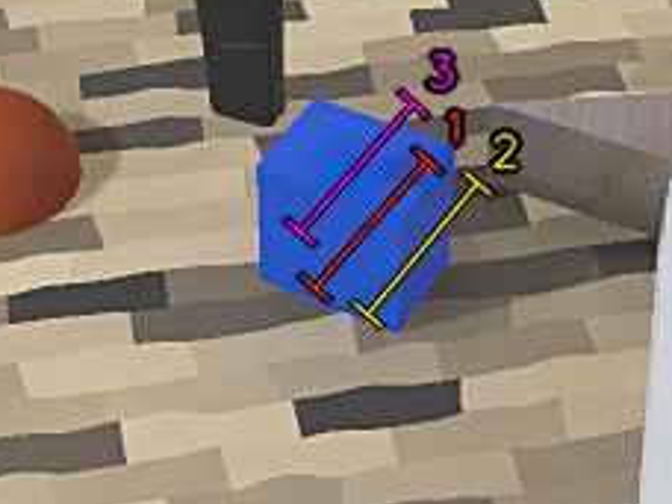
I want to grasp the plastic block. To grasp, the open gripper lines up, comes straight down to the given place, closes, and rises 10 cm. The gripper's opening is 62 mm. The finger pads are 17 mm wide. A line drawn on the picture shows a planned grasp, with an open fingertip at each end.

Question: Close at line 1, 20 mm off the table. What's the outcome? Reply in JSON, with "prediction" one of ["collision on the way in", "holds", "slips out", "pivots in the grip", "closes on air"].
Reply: {"prediction": "holds"}
